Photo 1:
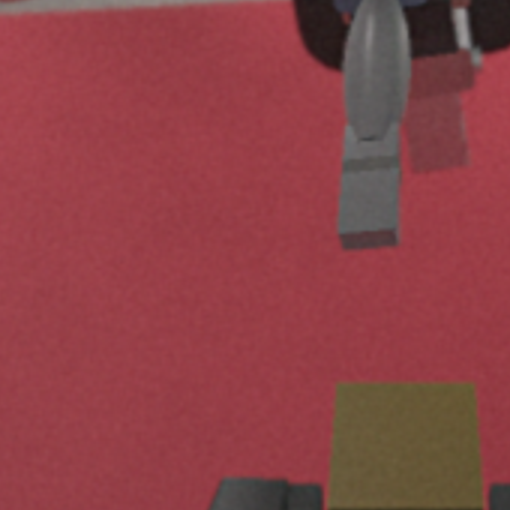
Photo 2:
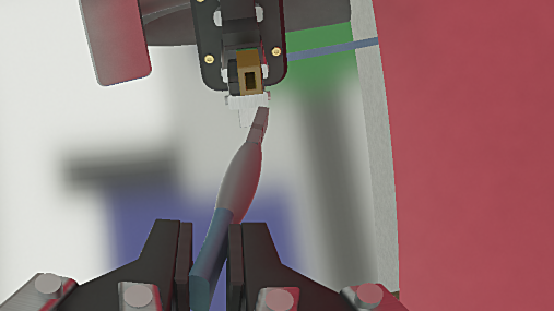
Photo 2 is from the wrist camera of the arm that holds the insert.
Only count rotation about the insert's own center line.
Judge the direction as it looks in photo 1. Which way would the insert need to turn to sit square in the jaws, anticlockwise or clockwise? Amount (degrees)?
0°
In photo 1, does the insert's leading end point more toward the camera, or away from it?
toward
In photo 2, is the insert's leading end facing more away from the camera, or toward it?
away
